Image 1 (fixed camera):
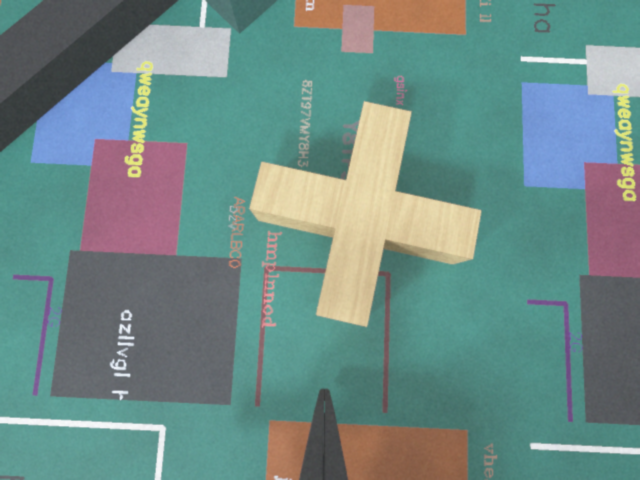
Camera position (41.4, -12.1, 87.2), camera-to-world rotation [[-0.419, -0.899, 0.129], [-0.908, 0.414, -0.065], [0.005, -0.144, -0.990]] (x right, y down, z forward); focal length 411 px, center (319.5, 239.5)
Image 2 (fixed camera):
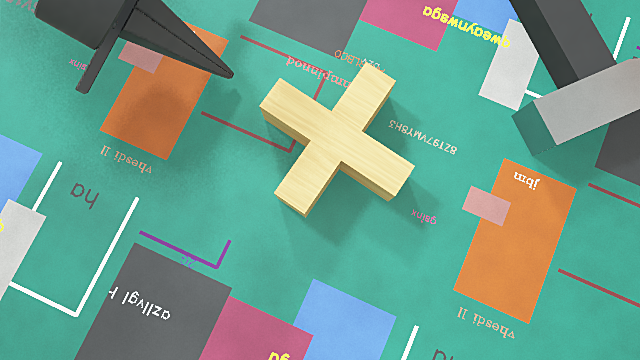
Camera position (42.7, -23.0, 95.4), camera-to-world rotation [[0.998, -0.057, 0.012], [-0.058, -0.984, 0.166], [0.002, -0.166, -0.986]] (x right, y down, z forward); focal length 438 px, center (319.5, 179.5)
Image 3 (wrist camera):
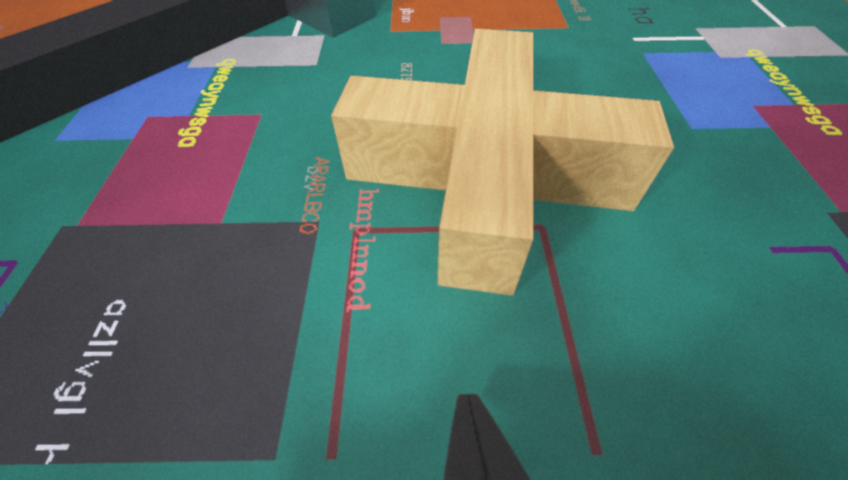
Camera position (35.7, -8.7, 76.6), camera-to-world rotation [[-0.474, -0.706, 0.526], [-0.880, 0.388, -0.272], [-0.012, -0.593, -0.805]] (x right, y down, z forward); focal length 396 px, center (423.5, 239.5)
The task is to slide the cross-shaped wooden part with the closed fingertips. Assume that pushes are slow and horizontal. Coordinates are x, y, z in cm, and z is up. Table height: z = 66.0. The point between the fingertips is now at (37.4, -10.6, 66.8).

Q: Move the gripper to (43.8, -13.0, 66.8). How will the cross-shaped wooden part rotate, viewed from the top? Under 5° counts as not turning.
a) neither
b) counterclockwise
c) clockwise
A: c

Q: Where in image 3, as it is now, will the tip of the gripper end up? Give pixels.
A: (426, 191)
